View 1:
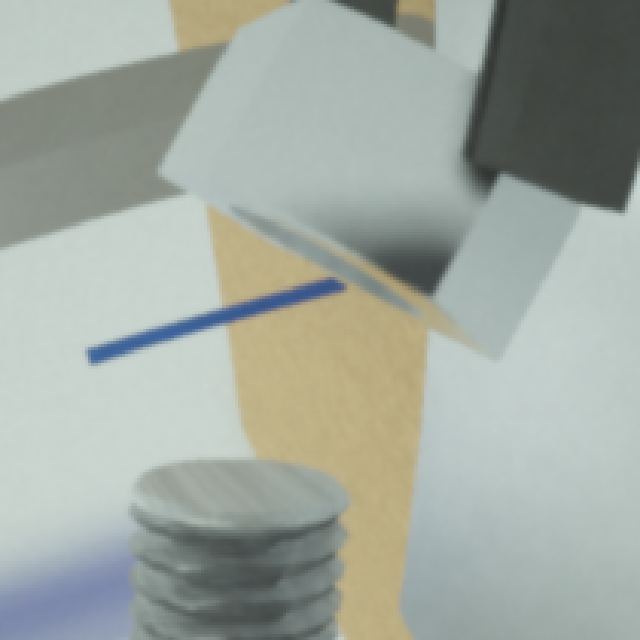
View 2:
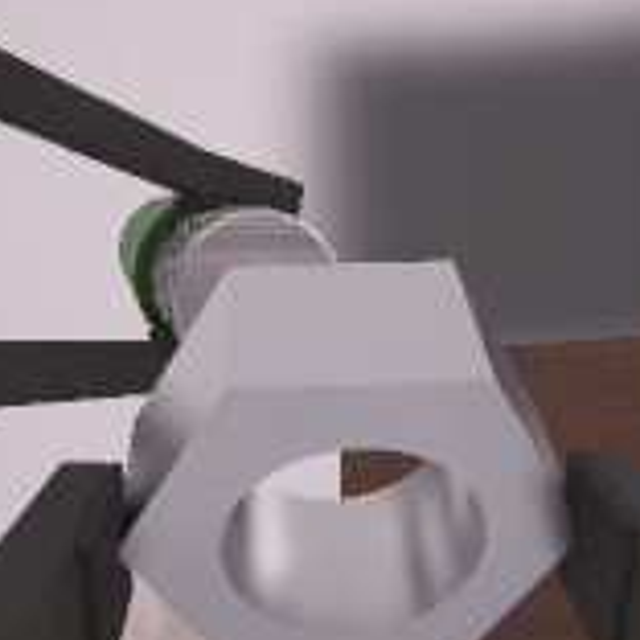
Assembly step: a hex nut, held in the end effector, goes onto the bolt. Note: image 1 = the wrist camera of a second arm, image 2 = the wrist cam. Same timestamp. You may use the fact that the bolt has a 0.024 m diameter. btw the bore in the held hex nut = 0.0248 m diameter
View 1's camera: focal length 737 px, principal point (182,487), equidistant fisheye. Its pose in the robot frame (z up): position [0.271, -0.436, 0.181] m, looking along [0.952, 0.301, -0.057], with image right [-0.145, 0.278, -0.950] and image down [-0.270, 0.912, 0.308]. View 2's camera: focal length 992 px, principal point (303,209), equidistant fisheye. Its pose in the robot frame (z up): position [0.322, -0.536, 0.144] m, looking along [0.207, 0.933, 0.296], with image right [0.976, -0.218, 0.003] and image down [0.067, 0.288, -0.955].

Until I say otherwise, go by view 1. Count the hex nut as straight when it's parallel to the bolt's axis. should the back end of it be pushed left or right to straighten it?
left
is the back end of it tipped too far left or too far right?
right
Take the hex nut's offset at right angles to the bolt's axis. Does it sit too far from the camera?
Yes.
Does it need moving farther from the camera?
No.
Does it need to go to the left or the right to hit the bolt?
left
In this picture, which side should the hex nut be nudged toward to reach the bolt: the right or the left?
It should be nudged toward the left.
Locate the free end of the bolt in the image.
(240,481)
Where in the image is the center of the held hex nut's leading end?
(326,261)
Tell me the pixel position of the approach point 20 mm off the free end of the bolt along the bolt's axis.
(245,290)
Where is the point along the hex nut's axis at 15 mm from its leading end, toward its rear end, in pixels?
(389,148)
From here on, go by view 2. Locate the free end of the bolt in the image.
(260,298)
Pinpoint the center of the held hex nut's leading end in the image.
(337,415)
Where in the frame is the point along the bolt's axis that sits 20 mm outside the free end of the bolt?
(290,315)
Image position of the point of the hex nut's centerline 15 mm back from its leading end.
(349,510)
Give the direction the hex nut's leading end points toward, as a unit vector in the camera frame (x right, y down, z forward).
[-0.05, -0.44, 0.90]
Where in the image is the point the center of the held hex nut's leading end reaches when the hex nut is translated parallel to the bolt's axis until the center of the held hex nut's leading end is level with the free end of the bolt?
(294,379)
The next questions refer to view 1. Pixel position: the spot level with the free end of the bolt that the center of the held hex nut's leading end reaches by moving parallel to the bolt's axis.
(317,467)
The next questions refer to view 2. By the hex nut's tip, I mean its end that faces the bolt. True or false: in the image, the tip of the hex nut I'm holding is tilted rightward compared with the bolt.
True
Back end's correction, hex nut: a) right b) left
a
